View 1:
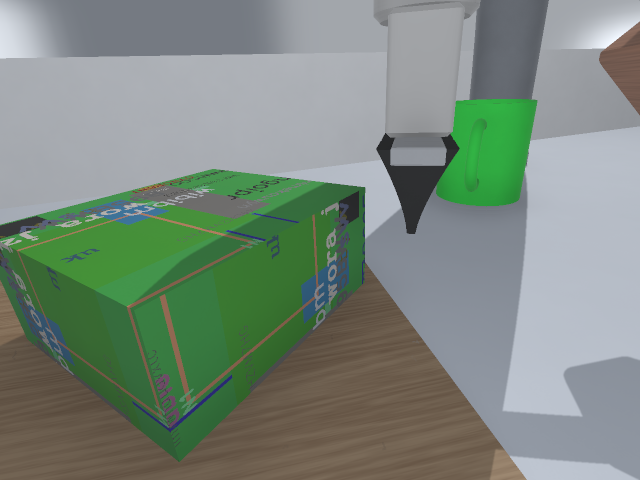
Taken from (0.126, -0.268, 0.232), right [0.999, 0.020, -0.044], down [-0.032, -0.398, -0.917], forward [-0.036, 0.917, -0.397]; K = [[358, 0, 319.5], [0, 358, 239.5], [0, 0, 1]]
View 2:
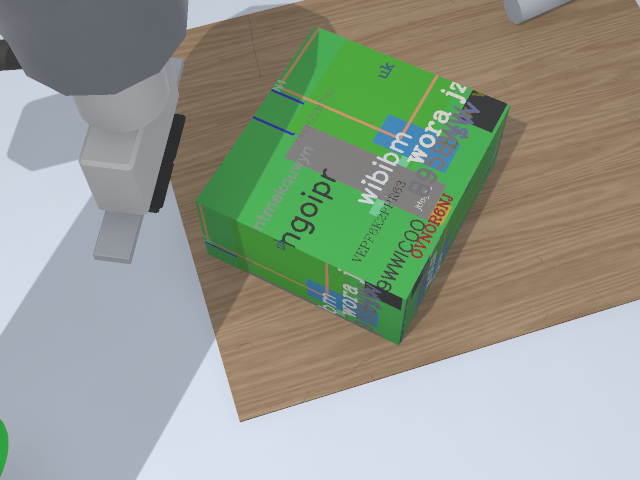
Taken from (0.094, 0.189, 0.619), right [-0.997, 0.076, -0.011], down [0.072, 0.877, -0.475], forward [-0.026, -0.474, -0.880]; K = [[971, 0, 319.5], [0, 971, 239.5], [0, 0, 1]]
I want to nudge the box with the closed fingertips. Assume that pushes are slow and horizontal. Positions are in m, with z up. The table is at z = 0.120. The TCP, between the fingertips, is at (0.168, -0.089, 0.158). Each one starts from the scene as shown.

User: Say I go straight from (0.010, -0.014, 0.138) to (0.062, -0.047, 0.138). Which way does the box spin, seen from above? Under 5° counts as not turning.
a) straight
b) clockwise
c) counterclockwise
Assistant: b

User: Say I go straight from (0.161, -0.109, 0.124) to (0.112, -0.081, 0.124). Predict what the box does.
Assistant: It slides, and turns counterclockwise by about 20° (seen from above).

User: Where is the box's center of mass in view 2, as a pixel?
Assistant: (355, 181)

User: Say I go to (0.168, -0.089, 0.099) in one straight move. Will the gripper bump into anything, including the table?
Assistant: Yes.

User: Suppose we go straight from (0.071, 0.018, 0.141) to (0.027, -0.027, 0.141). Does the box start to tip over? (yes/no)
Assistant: no

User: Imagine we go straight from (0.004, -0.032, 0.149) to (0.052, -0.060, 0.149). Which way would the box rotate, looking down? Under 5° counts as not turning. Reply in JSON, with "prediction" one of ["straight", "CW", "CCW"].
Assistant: {"prediction": "CW"}
